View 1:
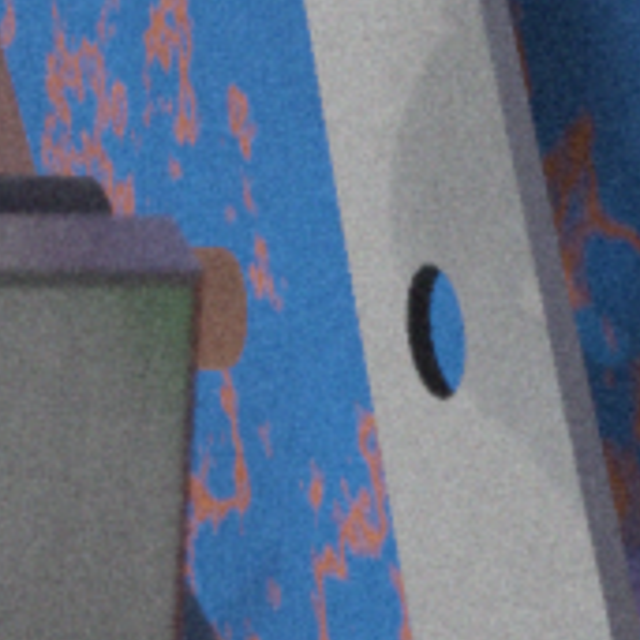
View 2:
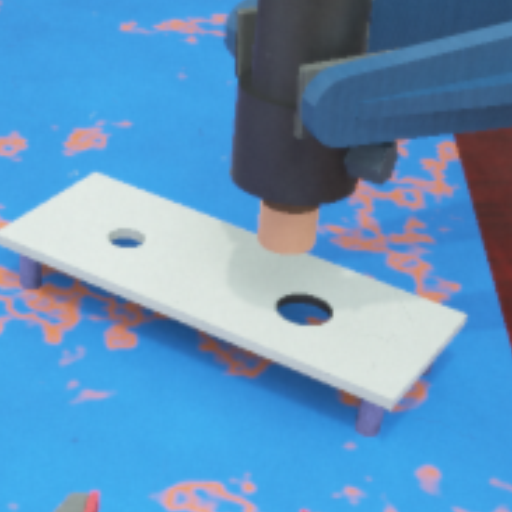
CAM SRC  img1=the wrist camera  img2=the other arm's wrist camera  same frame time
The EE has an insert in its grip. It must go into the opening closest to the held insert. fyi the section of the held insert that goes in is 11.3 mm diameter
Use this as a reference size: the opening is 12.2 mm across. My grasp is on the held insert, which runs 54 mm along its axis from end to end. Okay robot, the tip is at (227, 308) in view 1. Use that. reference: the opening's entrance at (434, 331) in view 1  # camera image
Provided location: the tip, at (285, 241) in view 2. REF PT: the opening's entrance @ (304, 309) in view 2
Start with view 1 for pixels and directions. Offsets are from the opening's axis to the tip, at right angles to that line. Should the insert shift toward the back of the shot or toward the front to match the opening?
Toward the front
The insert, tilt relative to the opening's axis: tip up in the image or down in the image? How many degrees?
3 degrees down
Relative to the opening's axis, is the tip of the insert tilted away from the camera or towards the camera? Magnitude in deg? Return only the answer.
1 degree away
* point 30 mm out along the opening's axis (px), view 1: (112, 344)
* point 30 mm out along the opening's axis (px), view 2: (327, 177)
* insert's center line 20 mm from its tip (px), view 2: (297, 144)
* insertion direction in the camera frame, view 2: [-0.09, 0.75, 0.66]
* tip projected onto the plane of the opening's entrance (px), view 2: (274, 314)
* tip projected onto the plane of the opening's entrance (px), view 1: (402, 301)
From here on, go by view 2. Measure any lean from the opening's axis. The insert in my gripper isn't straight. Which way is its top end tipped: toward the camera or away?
Away from the camera.
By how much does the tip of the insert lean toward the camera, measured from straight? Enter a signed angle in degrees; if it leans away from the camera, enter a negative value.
3°
